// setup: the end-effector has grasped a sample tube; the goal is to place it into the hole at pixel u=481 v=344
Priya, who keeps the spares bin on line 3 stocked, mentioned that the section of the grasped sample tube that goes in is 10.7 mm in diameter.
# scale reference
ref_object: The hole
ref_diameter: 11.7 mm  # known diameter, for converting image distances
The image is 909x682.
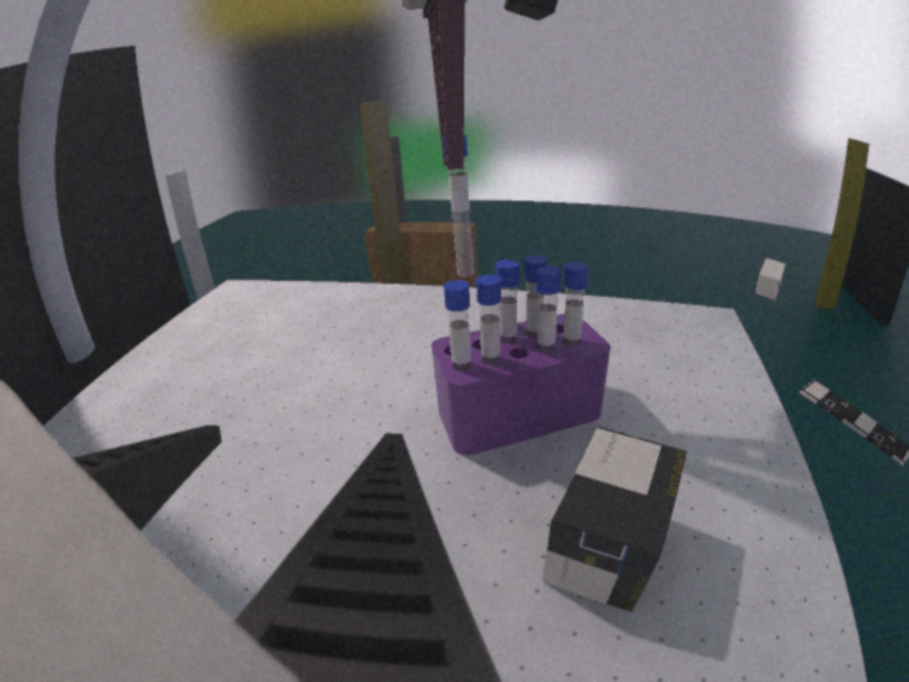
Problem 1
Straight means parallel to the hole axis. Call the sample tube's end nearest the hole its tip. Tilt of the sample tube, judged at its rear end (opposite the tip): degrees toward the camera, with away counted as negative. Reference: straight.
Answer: 3.5°
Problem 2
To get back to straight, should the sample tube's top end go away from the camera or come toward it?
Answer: Away
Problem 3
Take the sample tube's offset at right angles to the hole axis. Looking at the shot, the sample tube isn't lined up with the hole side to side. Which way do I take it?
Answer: Right
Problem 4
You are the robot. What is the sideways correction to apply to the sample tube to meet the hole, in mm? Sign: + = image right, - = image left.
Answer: +7 mm
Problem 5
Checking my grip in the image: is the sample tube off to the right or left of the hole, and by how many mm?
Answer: Left, 7 mm
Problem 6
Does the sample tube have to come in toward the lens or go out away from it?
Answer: in
